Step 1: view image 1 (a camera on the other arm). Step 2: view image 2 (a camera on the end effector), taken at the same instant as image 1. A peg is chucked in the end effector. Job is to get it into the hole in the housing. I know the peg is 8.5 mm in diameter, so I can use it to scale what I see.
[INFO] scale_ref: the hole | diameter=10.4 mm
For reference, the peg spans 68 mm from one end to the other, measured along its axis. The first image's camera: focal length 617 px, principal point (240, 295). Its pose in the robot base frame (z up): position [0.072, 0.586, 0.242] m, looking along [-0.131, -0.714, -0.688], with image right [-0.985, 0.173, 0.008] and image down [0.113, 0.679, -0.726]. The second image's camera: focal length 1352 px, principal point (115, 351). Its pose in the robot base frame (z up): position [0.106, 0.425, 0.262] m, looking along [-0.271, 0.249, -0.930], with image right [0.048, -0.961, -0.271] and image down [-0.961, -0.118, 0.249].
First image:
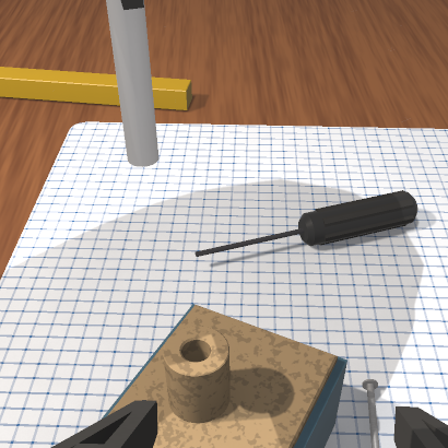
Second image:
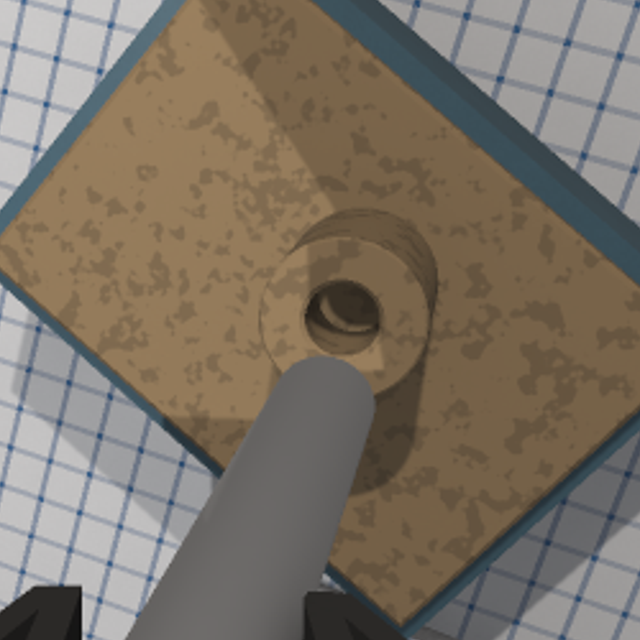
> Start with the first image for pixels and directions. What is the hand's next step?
Shift the peg 11 mm right and 6 mm to the near side. Then guide it straight in.
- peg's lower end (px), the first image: (143, 158)
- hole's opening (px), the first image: (196, 349)
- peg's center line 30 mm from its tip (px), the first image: (130, 48)
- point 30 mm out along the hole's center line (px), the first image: (192, 286)
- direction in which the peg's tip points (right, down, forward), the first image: [-0.01, 0.73, 0.69]
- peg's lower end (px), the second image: (323, 404)
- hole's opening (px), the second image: (341, 321)
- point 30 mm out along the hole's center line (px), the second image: (312, 379)
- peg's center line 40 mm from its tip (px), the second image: (232, 606)
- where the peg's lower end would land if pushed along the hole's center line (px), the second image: (393, 249)
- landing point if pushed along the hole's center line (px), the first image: (164, 340)
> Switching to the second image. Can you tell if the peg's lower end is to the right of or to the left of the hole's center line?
right
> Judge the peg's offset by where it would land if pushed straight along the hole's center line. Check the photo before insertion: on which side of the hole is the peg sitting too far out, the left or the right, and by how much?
The right, 6 mm
